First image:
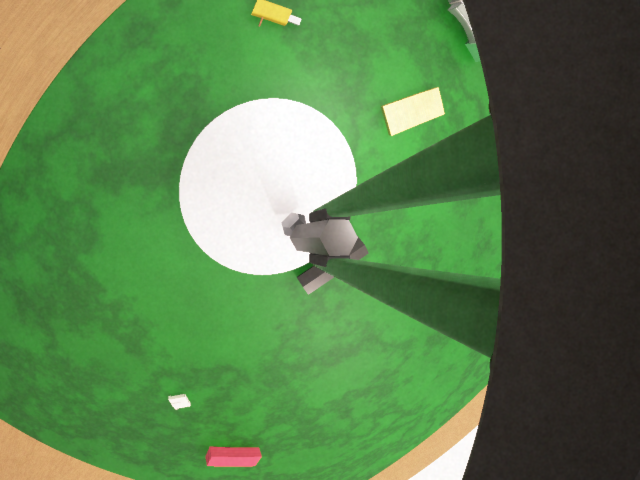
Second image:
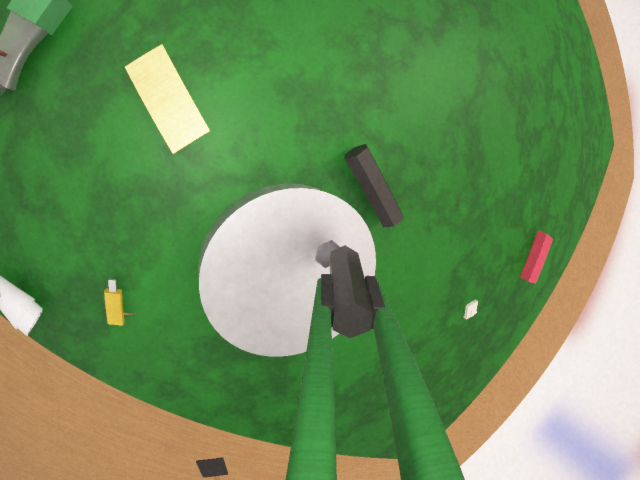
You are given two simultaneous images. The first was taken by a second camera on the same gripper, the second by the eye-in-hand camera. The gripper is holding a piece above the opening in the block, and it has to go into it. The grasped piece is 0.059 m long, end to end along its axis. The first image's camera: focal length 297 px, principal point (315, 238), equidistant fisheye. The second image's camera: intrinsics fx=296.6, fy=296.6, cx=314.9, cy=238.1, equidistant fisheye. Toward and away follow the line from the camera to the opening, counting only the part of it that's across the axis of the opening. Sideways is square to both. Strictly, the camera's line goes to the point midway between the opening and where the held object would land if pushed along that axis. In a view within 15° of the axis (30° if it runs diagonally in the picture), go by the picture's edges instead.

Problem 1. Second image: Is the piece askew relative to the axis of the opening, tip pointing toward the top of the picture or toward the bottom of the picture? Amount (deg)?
Up, 18°

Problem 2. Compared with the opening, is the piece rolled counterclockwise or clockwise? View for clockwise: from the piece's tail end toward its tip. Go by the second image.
Counterclockwise

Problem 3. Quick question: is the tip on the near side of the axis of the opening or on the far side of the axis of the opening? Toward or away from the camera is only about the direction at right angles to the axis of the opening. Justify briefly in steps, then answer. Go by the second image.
The second image: tip at (343, 259), opening at (328, 254)
The first image: tip at (303, 237), opening at (294, 225)
Let g be the gap along the axis, d the offset away from the second image's camera, and s the offset downward in the second image
s ≈ -3.5 mm
In the second image it looks 8.8 mm out along the axis: 0.54 g + 0.84 d + 0.01 s = 8.8
In the first image it looks -0.7 mm across the axis (right is positive): -1.0 d - 0.09 s = -0.7
Solving: g = 14.8 mm, d = 1.0 mm
Final answer: Far side

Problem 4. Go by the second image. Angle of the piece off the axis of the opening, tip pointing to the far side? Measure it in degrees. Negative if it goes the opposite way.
15

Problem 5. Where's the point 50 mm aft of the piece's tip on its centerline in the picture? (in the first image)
(332, 237)

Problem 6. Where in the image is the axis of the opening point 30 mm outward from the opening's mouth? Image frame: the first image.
(309, 242)

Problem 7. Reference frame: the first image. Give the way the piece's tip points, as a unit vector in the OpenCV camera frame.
[-0.31, 0.00, 0.95]

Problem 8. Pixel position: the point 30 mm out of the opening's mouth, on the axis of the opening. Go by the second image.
(350, 273)

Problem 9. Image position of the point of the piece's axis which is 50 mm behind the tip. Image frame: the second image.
(350, 309)

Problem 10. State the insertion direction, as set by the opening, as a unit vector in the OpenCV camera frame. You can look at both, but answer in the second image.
[-0.37, -0.31, 0.88]

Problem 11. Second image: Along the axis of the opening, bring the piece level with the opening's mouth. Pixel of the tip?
(333, 250)

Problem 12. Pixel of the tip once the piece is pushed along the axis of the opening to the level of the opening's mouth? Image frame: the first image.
(296, 229)
